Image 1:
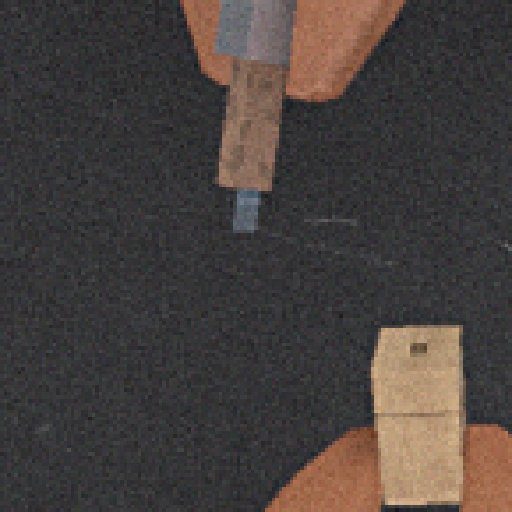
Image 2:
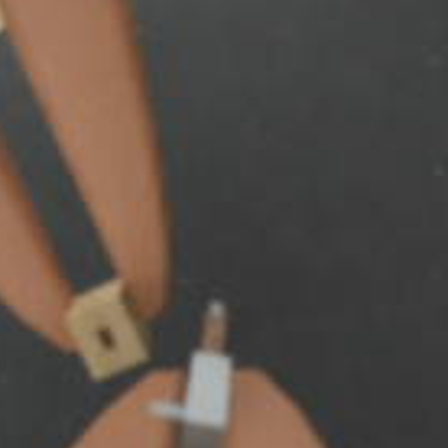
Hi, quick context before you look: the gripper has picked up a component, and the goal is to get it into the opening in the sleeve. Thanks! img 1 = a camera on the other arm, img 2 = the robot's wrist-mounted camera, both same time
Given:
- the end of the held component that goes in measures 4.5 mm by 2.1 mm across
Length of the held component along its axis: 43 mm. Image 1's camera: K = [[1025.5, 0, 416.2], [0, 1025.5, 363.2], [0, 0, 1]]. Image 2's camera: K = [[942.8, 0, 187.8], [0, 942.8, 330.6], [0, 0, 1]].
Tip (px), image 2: (215, 312)
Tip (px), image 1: (238, 229)
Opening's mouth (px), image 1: (417, 347)
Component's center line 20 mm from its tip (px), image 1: (256, 90)
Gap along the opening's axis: 20.0 mm
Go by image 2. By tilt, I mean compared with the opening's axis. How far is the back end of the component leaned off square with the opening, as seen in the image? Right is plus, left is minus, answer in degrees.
-6°
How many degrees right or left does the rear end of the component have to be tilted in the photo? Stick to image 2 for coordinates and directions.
6° right.
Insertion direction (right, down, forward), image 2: [-0.02, -0.24, 0.97]
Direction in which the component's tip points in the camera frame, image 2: [0.08, -0.52, 0.85]
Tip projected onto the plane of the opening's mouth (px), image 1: (257, 352)
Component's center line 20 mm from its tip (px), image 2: (208, 370)
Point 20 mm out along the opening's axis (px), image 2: (99, 364)
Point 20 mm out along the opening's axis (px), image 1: (408, 222)
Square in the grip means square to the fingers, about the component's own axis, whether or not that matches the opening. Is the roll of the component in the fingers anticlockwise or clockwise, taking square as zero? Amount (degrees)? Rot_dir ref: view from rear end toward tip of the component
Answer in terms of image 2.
Can't tell exactly from this view: probably between 21° clockwise and 17° anticlockwise. A closer look or another angle would help.
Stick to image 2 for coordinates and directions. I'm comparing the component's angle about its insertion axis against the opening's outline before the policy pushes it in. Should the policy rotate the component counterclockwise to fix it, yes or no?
Yes.
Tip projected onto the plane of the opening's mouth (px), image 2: (211, 292)
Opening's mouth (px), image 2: (106, 339)
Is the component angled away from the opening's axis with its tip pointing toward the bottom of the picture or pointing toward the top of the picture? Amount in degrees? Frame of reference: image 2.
18° up
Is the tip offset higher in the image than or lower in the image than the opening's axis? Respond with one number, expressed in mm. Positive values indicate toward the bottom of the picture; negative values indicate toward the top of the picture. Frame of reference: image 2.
-10.3
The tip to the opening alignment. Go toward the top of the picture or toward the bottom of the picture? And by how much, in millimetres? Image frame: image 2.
10.3 mm down
